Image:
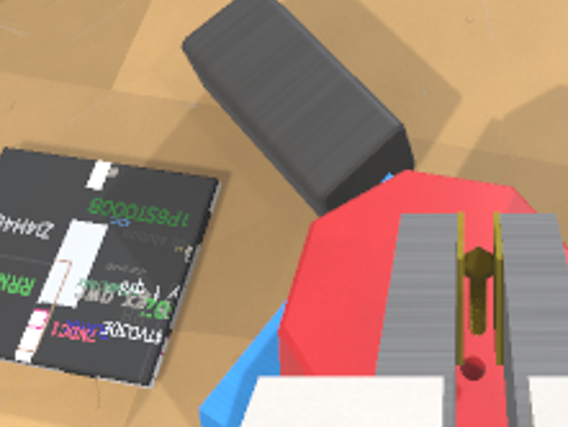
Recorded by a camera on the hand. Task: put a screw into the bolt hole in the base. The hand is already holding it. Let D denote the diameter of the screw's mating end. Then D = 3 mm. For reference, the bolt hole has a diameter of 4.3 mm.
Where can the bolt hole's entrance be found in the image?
[473, 368]
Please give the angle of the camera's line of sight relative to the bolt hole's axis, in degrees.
30°
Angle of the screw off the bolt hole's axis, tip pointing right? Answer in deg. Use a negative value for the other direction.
3
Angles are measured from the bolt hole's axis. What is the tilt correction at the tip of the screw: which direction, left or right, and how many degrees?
Left, 3°
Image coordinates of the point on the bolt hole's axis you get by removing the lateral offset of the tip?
[475, 345]
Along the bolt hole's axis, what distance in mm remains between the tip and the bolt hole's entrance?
7 mm
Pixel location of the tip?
[477, 327]
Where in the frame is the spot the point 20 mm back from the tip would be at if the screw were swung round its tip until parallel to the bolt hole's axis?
[486, 256]
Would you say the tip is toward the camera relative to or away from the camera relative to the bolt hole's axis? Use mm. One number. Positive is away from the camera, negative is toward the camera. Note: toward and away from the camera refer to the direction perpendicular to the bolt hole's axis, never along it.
3
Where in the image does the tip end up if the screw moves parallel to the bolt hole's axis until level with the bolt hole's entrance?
[474, 350]
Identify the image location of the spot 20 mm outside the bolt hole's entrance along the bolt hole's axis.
[481, 299]
